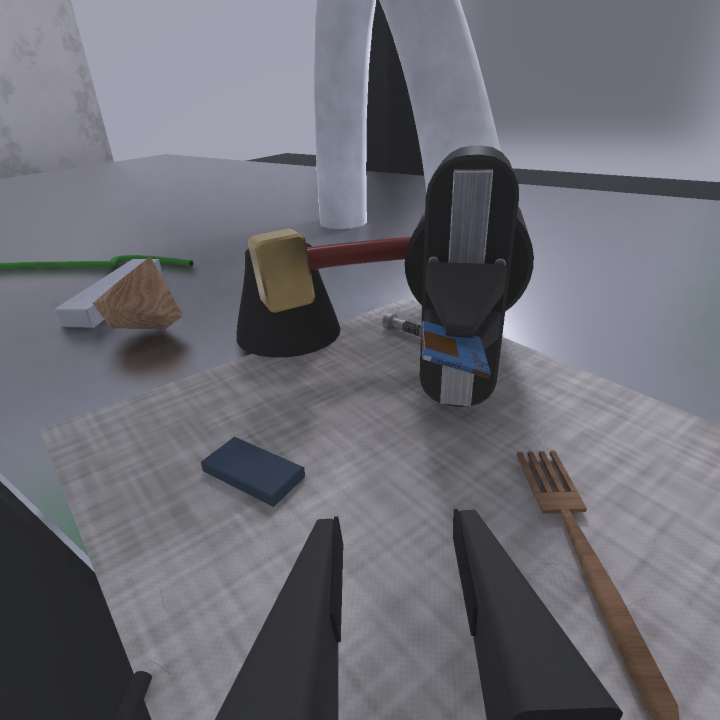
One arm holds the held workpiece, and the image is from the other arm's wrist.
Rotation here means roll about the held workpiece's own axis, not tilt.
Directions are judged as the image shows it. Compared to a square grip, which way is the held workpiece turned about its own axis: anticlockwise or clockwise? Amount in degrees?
clockwise, 17°
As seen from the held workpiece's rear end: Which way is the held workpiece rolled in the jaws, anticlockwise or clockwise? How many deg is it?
anticlockwise, 17°
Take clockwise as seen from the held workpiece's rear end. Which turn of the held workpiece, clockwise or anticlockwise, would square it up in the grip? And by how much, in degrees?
clockwise, 17°
